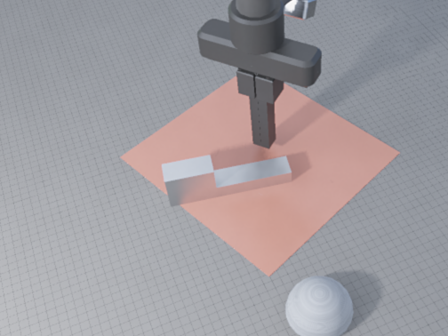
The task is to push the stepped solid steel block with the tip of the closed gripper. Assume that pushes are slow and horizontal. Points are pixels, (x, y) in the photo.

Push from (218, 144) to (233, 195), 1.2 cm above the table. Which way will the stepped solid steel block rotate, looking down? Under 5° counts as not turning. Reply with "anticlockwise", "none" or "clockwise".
clockwise
